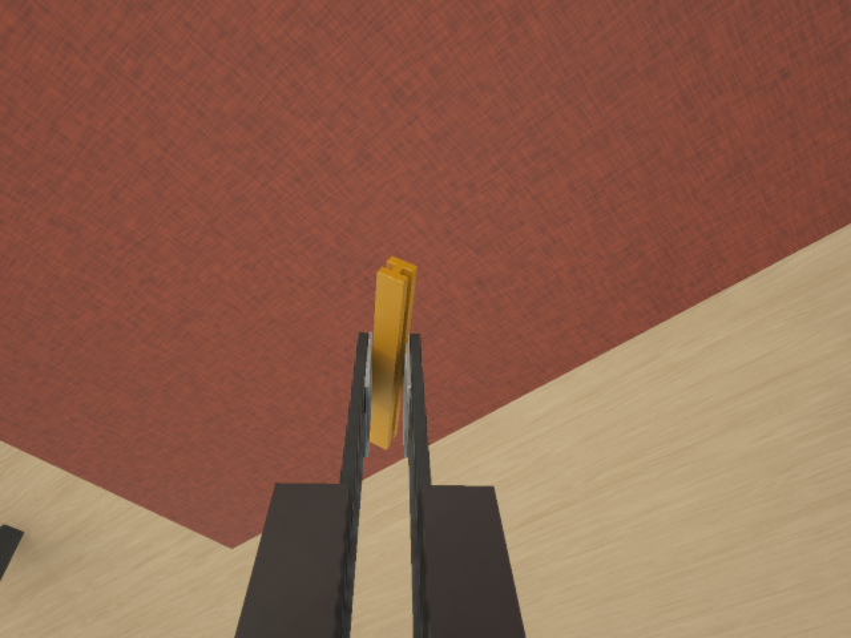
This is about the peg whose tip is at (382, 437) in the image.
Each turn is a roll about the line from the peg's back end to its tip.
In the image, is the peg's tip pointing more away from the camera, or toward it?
Away

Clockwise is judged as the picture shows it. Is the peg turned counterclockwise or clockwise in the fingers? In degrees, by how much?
28 degrees clockwise

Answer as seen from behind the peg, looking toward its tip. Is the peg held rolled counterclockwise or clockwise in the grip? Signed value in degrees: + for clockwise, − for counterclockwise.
+28
